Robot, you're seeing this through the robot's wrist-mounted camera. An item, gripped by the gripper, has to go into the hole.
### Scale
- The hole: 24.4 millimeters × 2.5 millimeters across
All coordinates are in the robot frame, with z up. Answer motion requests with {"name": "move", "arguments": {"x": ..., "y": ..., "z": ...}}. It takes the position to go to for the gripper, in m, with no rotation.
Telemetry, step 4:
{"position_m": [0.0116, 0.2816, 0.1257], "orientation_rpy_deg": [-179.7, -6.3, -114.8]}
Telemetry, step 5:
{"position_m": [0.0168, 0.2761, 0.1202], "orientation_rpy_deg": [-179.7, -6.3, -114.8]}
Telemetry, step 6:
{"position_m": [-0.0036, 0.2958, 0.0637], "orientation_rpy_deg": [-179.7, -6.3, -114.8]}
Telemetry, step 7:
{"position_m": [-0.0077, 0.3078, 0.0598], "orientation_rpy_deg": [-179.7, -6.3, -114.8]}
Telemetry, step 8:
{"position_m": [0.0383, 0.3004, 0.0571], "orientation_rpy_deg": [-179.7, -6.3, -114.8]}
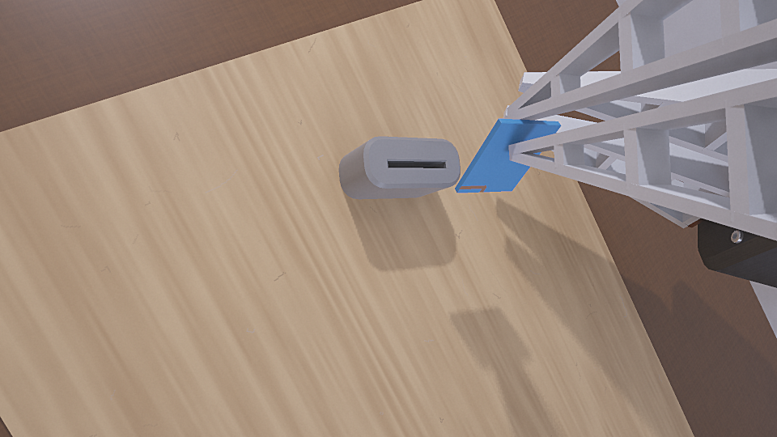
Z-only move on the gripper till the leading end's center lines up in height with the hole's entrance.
{"name": "move", "arguments": {"x": 0.0383, "y": 0.3004, "z": 0.0452}}
